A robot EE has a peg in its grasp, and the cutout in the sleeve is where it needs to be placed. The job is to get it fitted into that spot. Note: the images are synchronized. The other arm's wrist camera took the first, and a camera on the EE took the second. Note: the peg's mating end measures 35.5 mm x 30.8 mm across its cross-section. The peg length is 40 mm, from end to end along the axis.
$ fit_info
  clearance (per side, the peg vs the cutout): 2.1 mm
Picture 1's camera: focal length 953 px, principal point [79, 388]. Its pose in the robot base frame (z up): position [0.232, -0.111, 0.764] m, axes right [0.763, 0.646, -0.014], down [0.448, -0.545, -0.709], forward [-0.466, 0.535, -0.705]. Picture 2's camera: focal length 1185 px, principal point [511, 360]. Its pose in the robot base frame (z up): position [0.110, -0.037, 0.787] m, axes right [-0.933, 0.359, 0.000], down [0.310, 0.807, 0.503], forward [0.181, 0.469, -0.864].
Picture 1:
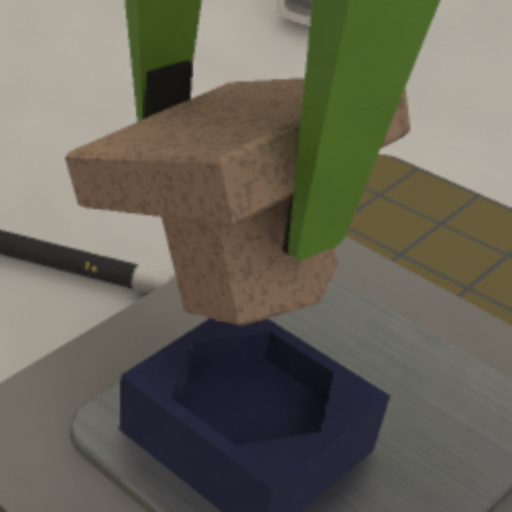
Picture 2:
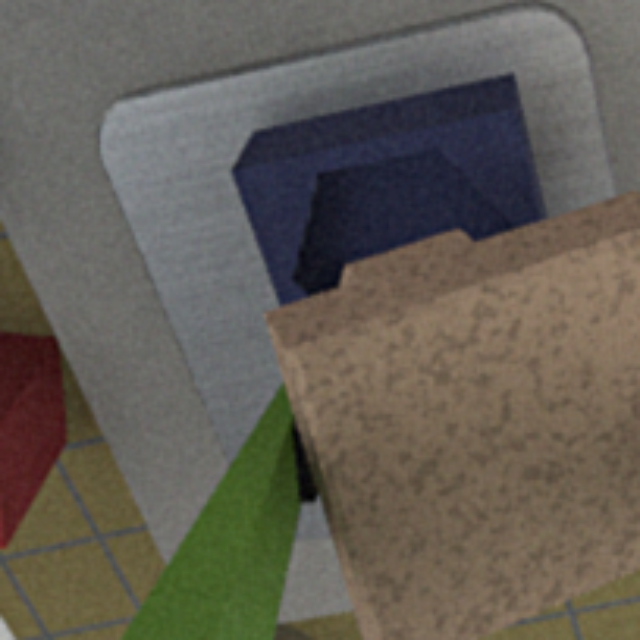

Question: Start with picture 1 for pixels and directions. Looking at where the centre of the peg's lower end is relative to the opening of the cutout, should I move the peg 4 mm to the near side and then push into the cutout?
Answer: No. Swing the peg's tail end 19° right and 15° to the near side, pivoting on its leading end. Twist it 3° counterclockwise, as seen from its tail end. Then make that move, and slide it straight in.
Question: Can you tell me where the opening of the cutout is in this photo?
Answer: [253, 385]
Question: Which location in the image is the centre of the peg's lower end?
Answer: [261, 292]
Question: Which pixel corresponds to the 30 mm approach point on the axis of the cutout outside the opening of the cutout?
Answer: [269, 286]
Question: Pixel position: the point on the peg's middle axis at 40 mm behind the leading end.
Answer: [225, 116]
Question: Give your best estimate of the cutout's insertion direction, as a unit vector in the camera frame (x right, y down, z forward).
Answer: [0.01, 0.71, 0.71]
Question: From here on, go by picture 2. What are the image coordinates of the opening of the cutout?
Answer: [405, 256]
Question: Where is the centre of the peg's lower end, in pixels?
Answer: [421, 335]
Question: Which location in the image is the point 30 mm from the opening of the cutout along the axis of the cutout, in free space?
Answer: [389, 342]
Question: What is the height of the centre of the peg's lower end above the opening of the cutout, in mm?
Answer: 24 mm
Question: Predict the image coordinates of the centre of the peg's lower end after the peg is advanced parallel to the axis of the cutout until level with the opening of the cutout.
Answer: [430, 266]
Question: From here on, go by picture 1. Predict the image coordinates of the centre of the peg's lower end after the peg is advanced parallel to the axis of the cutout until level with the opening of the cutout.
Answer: [249, 371]
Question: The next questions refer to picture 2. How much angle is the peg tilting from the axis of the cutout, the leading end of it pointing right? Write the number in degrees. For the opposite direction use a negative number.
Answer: -22
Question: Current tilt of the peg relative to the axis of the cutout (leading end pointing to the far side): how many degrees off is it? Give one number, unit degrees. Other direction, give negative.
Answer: +9
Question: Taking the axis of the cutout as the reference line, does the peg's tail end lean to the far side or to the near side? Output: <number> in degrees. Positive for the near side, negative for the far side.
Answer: +9
